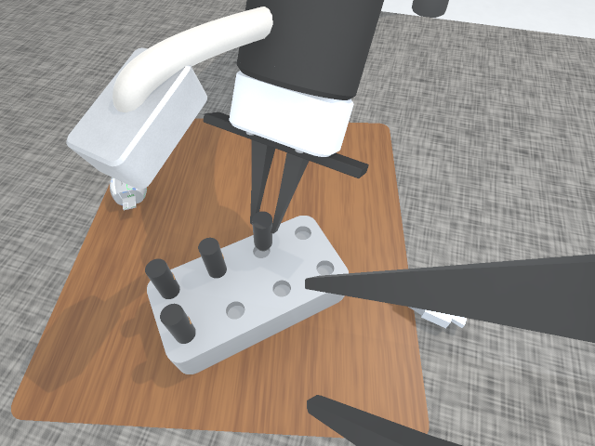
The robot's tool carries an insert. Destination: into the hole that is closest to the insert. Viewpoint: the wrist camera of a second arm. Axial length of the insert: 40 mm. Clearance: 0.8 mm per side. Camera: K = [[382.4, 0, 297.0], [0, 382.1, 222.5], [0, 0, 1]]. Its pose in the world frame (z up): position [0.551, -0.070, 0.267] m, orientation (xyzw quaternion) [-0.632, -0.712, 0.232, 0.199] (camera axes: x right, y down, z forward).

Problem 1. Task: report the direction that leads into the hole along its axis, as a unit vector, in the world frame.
[0.00, 0.00, -1.00]
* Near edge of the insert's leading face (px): (264, 251)
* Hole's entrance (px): (261, 250)
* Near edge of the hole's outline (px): (262, 258)
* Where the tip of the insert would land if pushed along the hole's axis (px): (263, 246)
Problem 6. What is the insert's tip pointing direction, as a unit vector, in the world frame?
[-0.09, -0.08, -0.99]
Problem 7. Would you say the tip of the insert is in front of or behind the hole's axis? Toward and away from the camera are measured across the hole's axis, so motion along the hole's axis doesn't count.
Behind
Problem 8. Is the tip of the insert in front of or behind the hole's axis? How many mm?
Behind, 4 mm
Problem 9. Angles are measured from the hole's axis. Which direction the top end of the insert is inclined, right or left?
It is inclined to the right.
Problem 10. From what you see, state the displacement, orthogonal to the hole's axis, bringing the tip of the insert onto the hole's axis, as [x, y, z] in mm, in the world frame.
[4.0, -0.8, 0.0]
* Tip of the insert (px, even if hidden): (263, 246)
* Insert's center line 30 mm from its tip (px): (262, 227)
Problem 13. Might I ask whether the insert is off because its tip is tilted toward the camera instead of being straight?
No
